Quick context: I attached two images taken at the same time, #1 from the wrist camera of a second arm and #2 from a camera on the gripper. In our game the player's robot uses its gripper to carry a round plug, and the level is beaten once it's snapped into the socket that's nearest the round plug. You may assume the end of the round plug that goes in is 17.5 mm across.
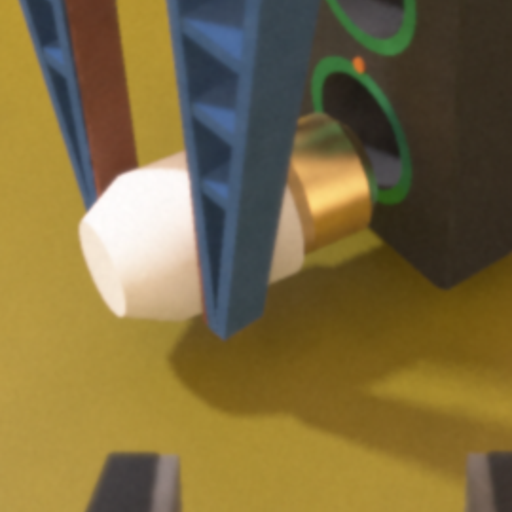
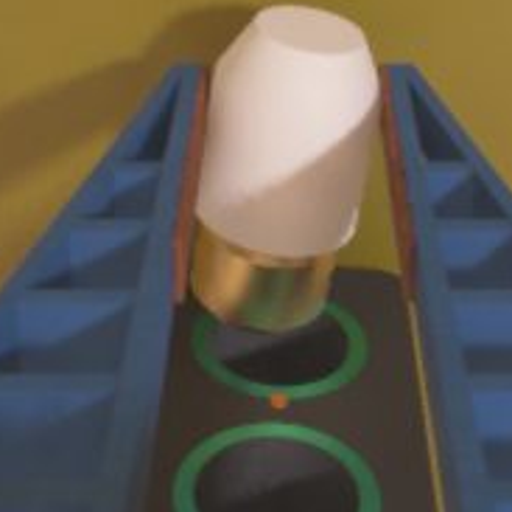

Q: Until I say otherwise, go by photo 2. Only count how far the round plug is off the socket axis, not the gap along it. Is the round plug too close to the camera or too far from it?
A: Too far
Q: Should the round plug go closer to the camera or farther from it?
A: Closer
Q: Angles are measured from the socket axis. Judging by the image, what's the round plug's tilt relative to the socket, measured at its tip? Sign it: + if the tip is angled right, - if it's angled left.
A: -7°
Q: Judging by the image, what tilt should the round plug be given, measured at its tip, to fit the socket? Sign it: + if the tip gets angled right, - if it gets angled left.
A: 7°
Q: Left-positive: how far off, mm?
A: 3.5 mm
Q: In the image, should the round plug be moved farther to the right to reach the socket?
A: Yes
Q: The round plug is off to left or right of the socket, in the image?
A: Left
